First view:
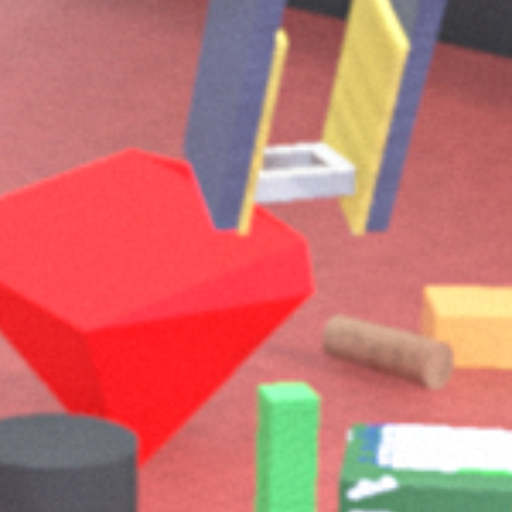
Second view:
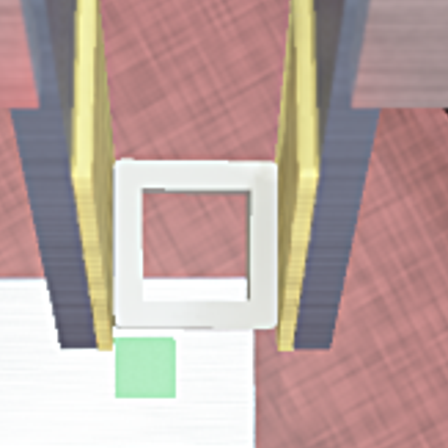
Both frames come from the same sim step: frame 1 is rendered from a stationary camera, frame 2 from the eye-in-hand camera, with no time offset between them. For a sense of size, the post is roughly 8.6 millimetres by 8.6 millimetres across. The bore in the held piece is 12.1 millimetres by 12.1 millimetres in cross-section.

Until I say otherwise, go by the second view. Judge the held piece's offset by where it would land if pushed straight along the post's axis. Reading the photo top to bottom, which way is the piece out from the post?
Toward the top
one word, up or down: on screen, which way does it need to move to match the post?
down
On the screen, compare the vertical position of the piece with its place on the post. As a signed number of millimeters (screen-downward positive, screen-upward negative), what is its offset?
-13 mm
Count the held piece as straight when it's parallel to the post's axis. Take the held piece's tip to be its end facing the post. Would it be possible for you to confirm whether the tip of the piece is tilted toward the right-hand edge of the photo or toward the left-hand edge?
It is tilted toward the left-hand edge.
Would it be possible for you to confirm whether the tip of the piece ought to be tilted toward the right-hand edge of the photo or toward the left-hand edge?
It ought to be tilted toward the right-hand edge.
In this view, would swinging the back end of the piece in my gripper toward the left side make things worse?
No
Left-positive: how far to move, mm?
5 mm
